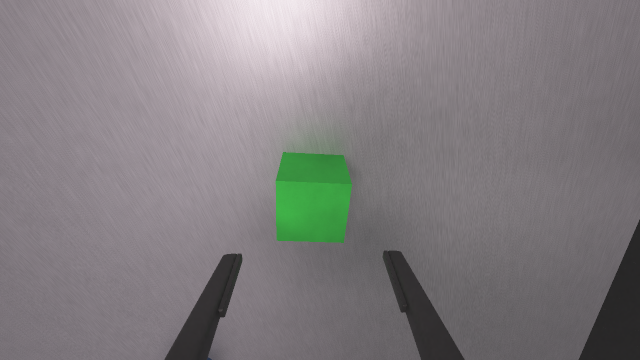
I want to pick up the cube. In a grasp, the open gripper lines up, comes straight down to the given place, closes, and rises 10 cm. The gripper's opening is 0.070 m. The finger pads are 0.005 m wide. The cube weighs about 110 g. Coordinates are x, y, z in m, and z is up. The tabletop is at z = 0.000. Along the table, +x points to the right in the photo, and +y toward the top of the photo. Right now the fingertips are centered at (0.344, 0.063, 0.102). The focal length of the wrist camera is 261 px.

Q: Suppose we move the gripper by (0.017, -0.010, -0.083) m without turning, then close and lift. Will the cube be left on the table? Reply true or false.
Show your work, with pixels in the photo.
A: Open fingertips: (290, 189) and (377, 188)
Their height above the table: 0.019 m
Way in: a finger hits the cube at (284, 213).
Answer: true
